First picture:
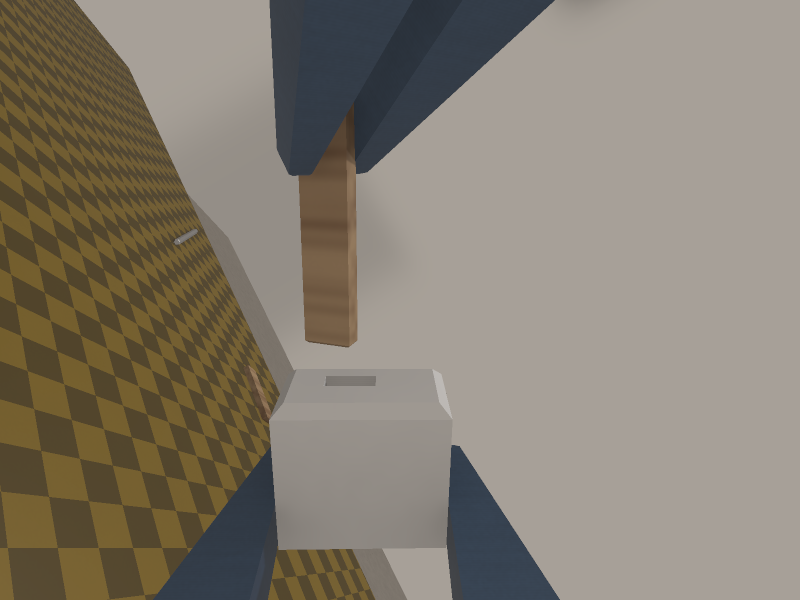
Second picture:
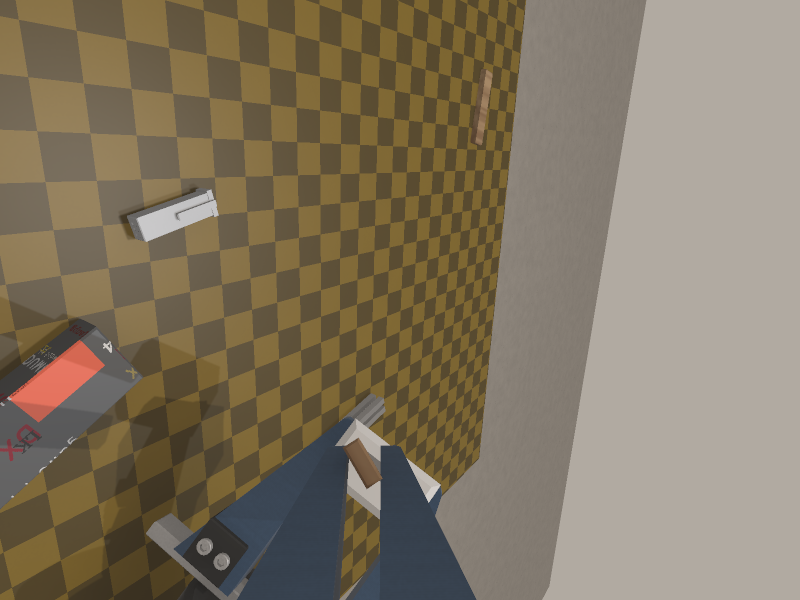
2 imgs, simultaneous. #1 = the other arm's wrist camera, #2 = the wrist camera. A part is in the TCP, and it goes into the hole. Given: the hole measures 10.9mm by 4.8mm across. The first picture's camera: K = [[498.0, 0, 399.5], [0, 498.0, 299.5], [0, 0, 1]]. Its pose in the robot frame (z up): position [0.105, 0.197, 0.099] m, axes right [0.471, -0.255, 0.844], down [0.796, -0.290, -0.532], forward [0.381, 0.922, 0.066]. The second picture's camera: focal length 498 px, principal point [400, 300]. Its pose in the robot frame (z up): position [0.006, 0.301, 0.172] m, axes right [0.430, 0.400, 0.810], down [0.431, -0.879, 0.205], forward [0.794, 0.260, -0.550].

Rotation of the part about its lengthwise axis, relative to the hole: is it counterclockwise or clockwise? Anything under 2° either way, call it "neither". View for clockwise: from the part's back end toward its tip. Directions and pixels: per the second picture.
Clockwise
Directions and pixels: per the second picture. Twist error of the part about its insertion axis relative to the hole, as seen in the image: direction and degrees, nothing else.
clockwise 21°
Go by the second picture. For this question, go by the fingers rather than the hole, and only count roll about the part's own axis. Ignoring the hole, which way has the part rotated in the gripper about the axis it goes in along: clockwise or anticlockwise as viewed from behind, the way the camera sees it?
anticlockwise
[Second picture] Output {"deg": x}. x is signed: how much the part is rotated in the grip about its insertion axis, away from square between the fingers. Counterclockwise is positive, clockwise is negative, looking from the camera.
{"deg": 32}
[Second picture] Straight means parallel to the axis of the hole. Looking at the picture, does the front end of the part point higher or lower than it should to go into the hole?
lower
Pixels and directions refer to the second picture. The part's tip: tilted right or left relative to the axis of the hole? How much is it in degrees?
1° left
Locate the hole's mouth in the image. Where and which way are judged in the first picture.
[350, 380]
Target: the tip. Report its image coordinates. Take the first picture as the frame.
[331, 342]
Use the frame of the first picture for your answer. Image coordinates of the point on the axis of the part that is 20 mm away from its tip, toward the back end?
[329, 247]
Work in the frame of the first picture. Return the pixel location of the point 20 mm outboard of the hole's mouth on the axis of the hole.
[348, 291]
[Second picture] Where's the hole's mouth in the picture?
[375, 467]
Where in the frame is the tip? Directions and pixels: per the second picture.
[365, 461]
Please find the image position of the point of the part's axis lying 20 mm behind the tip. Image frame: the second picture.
[364, 461]
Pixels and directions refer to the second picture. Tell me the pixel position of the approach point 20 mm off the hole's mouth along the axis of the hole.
[374, 471]
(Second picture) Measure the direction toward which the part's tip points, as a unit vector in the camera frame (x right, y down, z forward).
[-0.05, 0.30, 0.95]
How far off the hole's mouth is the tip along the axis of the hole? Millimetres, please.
8.8 mm
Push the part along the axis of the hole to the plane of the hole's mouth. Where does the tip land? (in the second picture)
[366, 460]
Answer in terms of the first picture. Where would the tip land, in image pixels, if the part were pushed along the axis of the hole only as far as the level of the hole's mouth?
[332, 380]
